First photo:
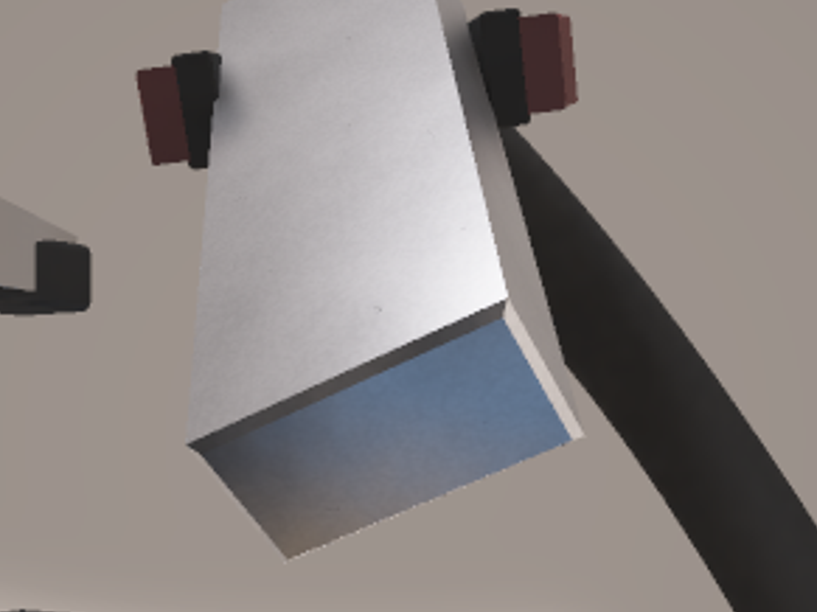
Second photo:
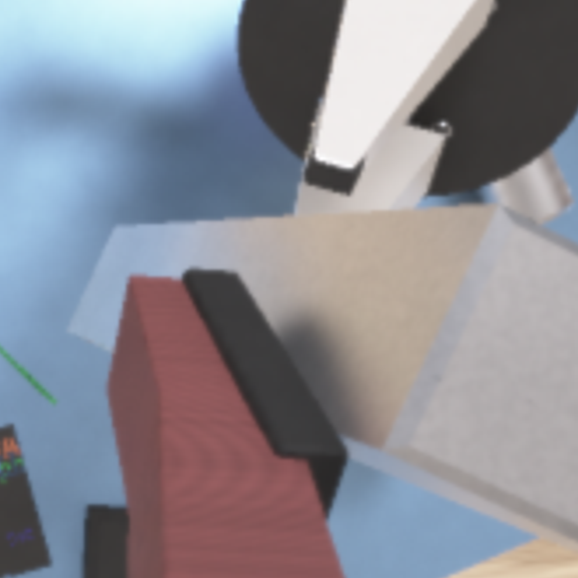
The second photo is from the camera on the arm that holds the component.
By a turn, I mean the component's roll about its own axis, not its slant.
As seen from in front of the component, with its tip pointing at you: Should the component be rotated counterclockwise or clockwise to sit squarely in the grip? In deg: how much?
21° clockwise
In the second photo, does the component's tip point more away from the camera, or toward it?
Away
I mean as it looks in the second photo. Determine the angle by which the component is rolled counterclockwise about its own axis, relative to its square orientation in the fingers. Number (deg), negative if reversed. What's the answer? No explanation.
-21
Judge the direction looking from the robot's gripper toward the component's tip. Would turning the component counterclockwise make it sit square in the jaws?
Yes
